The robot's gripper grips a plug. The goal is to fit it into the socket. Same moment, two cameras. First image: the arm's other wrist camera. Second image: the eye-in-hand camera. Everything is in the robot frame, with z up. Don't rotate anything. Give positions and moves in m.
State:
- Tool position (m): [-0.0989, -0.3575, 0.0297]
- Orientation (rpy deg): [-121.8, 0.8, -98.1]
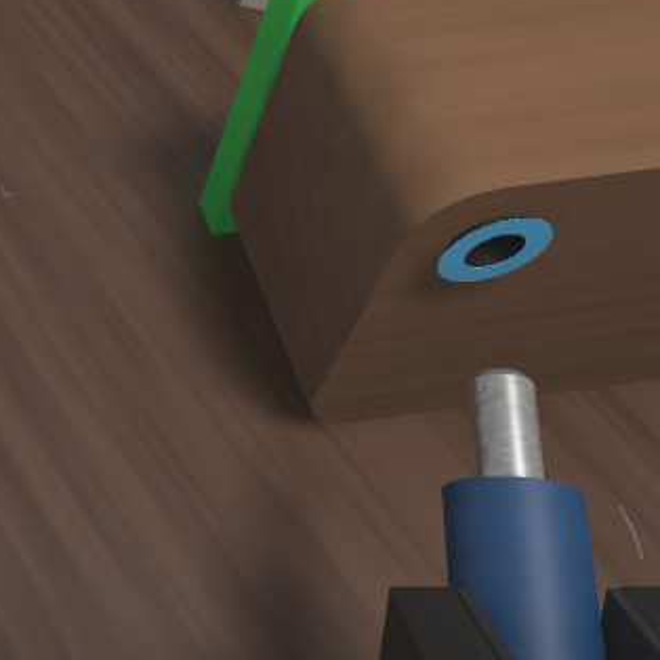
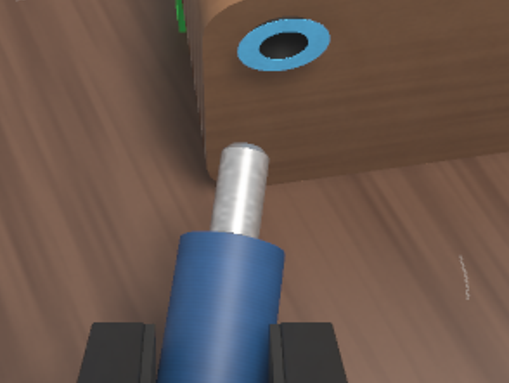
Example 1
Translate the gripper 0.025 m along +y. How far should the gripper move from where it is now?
[0.0000, 0.0250, 0.0000]
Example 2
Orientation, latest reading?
[-121.8, 0.8, -98.1]
